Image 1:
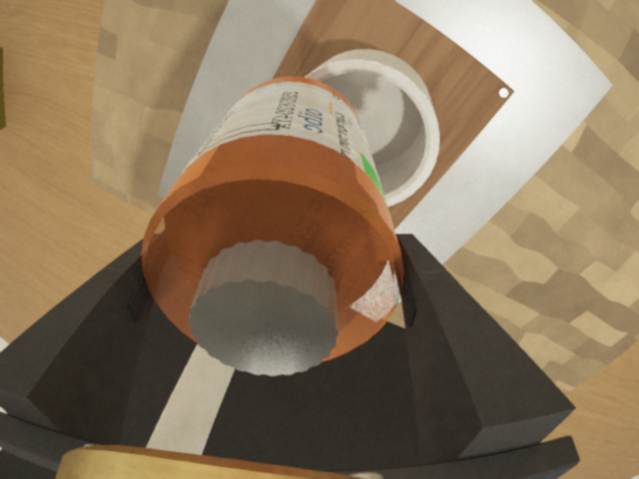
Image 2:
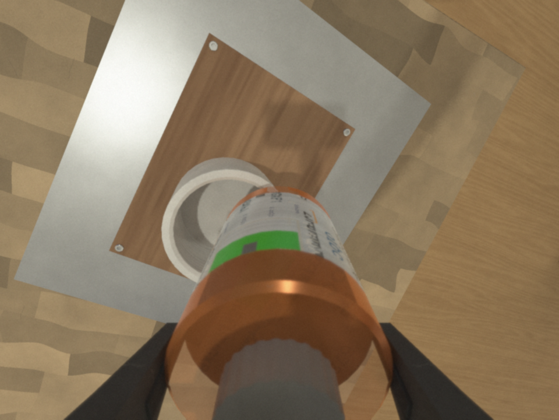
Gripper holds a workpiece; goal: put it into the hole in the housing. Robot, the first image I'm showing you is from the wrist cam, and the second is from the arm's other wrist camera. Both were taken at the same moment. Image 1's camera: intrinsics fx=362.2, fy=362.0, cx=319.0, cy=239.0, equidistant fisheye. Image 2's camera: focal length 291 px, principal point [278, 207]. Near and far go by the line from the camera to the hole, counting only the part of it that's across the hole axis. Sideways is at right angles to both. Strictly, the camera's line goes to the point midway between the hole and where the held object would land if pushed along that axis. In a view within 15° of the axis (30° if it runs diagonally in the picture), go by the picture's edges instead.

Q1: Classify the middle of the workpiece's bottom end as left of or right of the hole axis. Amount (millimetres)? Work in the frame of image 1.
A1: left, 25.0 mm

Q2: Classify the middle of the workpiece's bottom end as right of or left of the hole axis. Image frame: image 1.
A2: left

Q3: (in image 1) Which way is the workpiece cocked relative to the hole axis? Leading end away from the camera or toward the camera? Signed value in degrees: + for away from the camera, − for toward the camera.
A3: 6

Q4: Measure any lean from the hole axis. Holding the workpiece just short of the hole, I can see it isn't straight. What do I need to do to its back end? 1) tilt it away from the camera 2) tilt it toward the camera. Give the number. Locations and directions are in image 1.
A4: 1

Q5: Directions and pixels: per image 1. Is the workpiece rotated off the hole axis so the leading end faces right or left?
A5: left

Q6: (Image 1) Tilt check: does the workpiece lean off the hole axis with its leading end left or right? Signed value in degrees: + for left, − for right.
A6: 11

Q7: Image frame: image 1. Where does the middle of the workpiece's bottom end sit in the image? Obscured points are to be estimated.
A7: [292, 144]

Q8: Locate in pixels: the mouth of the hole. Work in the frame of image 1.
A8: [357, 140]

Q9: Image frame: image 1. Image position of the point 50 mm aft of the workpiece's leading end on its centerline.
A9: [283, 199]

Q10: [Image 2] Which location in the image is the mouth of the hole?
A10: [229, 233]

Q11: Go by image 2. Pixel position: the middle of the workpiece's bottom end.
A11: [278, 238]

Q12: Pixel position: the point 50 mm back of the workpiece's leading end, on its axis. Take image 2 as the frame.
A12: [278, 288]

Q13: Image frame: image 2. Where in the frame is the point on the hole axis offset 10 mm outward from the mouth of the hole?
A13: [230, 239]

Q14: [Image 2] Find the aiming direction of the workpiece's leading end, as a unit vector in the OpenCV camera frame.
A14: [0.00, -0.32, 0.95]

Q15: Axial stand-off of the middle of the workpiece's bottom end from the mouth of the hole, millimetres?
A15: 12.3 mm

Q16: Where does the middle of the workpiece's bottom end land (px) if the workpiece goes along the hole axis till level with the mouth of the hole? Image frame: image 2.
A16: [274, 230]

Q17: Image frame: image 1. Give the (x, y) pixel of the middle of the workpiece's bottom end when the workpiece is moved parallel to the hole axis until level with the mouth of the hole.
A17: [299, 135]
